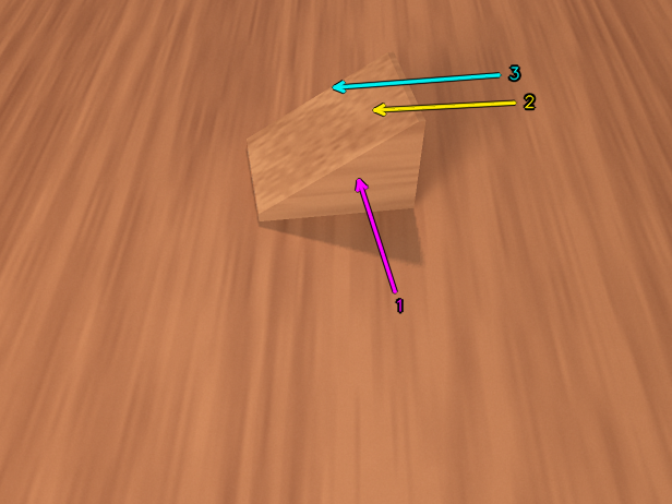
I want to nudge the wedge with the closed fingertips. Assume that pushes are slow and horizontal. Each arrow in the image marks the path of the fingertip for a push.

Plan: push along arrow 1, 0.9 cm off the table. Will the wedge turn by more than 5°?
No
